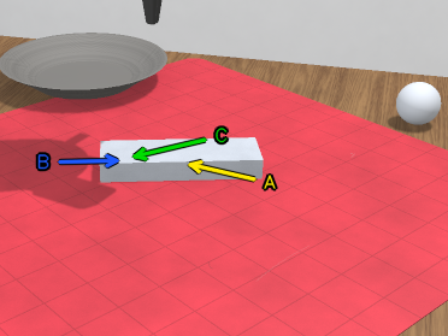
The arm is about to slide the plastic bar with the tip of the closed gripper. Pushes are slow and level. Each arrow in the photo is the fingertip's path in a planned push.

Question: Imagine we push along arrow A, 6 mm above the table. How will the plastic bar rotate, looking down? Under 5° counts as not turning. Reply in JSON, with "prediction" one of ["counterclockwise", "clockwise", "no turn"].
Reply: {"prediction": "counterclockwise"}
